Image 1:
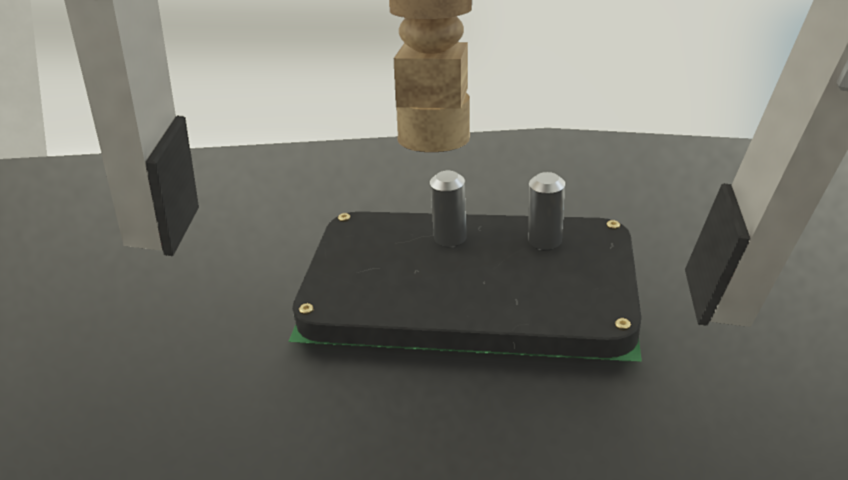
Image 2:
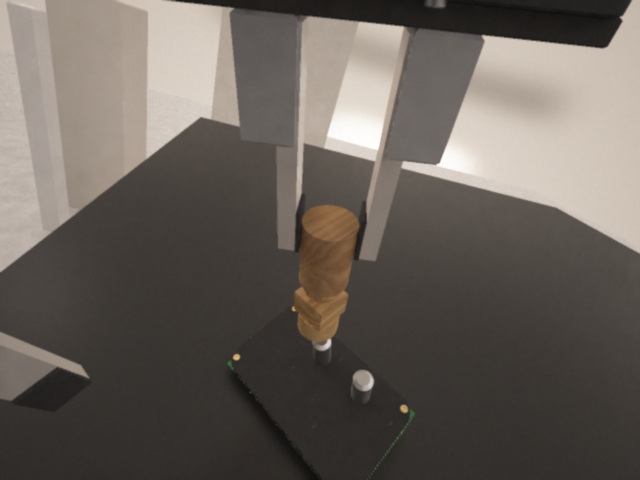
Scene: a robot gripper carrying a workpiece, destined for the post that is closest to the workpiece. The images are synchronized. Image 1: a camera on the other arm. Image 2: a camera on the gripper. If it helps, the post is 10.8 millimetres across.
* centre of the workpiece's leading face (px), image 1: (433, 139)
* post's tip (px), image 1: (446, 176)
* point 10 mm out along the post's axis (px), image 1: (445, 147)
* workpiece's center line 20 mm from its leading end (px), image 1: (432, 74)
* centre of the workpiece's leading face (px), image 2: (317, 324)
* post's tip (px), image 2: (321, 339)
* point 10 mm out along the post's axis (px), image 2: (321, 331)
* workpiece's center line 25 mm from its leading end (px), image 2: (321, 295)
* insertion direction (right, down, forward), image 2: [0.02, 0.70, 0.72]
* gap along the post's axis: 12.4 mm
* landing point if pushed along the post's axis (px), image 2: (318, 335)
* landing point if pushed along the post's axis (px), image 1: (436, 174)
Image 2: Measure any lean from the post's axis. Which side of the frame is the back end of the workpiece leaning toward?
Right
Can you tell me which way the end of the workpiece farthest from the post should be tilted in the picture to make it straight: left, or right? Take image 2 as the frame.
Left
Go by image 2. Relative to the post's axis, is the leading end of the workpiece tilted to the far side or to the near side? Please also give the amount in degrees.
4 deg to the near side
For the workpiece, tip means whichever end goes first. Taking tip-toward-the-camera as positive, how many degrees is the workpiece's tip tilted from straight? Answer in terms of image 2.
4 degrees
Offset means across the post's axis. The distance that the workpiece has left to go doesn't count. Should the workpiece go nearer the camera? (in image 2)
Yes
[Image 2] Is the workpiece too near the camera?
No
